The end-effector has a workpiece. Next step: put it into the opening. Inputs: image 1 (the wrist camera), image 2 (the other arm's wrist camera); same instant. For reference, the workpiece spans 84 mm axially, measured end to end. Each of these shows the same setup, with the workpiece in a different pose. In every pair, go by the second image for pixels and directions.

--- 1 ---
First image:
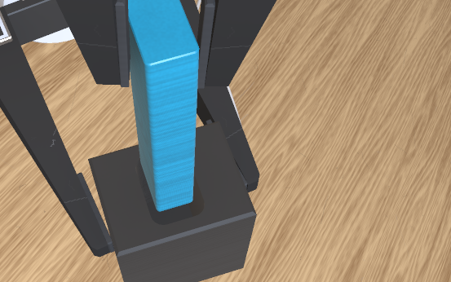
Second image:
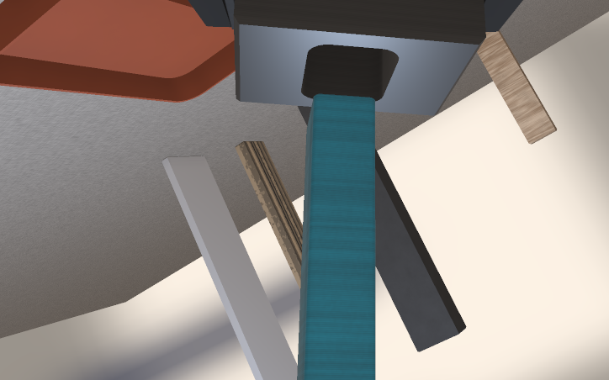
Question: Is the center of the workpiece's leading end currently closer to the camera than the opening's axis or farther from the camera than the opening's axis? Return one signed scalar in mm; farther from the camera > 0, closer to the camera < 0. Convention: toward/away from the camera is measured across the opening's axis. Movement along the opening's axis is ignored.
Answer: +1.4

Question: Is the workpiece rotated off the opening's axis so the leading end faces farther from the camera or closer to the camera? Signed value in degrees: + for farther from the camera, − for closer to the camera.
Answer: 0

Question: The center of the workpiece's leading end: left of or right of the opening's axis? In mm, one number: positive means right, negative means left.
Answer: -1.6
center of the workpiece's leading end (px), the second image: (339, 114)
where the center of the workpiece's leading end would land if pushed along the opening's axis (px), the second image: (340, 78)

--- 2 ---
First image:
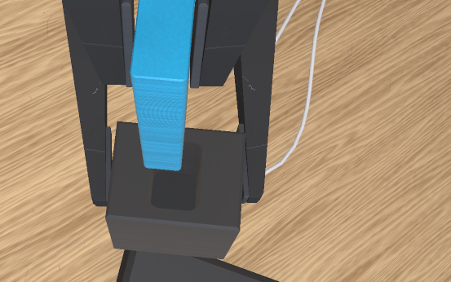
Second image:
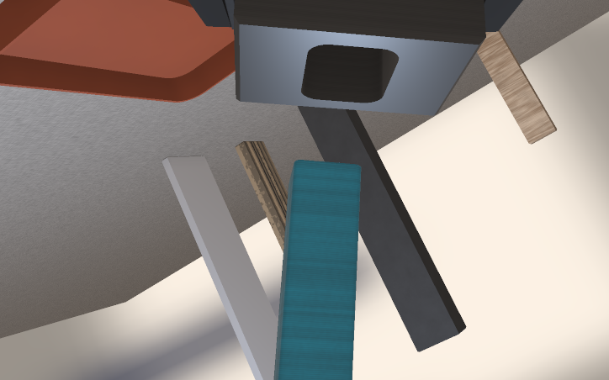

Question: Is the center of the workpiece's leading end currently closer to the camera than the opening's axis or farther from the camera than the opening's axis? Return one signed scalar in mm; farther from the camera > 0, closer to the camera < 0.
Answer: -4.7

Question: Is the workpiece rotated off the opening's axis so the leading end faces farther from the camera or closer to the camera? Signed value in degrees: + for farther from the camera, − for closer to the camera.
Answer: -4

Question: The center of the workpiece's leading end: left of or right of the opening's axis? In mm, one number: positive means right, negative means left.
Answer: -4.5
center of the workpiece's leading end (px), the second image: (322, 175)
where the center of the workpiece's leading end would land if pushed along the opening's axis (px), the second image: (326, 65)

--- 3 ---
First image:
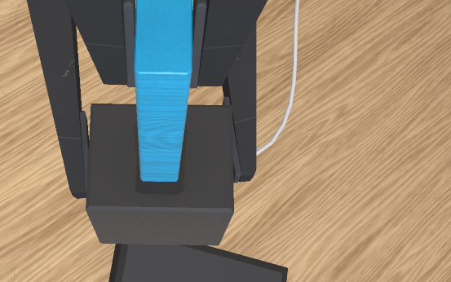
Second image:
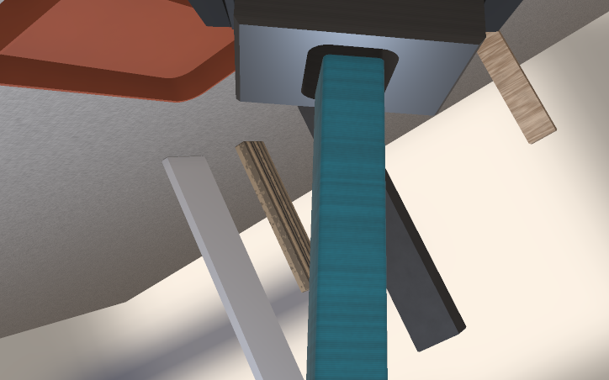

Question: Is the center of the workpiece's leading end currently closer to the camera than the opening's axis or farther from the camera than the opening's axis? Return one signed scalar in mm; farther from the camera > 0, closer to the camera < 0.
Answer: -0.9

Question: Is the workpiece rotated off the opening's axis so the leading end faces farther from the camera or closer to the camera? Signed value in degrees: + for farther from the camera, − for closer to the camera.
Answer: 0

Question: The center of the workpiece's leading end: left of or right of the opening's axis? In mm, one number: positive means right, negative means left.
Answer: +0.1
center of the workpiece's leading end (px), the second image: (347, 77)
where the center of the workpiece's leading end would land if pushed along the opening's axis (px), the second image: (347, 74)

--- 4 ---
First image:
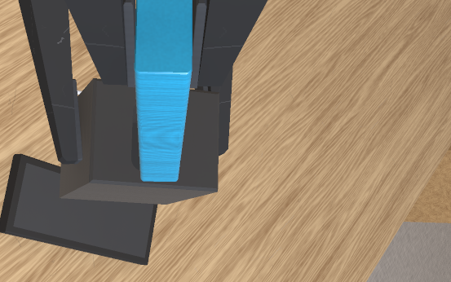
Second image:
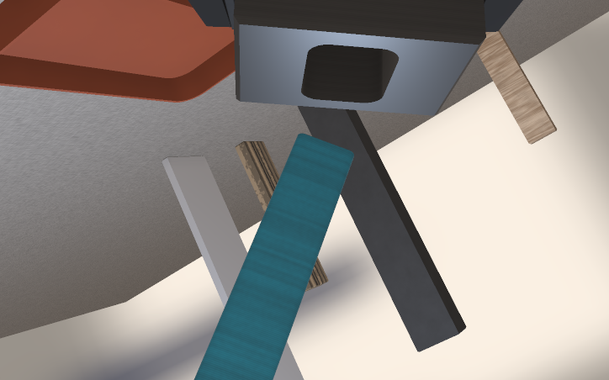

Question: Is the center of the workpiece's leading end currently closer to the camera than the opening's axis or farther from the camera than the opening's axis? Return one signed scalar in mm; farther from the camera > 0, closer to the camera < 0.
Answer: +8.8

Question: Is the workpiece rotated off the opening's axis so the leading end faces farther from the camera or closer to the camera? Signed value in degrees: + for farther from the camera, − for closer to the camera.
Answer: +11

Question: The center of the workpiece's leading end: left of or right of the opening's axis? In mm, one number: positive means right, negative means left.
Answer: -5.3
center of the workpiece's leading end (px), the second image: (320, 163)
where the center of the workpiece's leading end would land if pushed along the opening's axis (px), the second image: (323, 92)

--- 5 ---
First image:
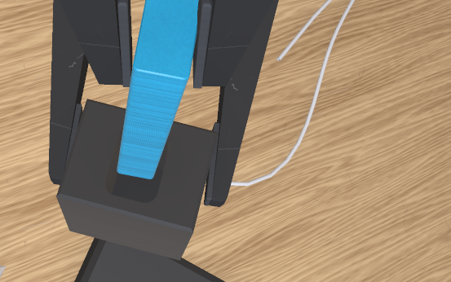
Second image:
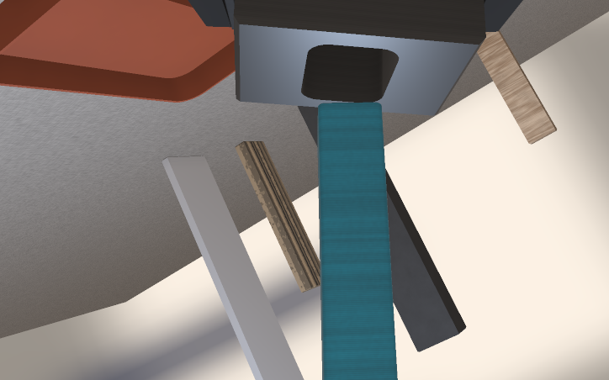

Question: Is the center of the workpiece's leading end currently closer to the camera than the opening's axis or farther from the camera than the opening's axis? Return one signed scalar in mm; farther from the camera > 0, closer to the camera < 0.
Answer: -1.9

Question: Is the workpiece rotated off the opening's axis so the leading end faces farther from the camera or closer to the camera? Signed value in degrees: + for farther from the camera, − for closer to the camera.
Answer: 0

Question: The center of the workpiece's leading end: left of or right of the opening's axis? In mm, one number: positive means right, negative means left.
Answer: +0.3
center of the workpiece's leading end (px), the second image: (347, 121)
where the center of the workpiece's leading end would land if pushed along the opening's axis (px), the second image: (348, 72)

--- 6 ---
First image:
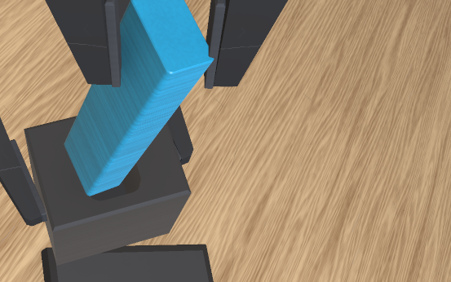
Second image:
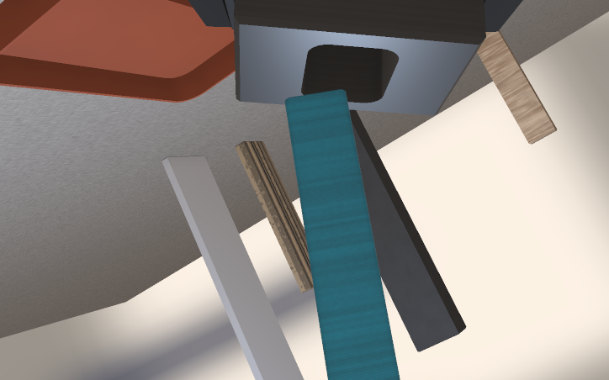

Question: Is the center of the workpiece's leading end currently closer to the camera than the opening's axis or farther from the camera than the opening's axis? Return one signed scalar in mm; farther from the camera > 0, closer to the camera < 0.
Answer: +1.6

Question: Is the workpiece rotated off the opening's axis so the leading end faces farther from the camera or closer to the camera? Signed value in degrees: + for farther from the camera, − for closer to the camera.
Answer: -2

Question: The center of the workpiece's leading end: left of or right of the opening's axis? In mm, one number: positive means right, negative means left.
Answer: -6.4
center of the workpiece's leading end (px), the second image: (316, 111)
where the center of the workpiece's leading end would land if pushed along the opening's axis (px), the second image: (318, 78)
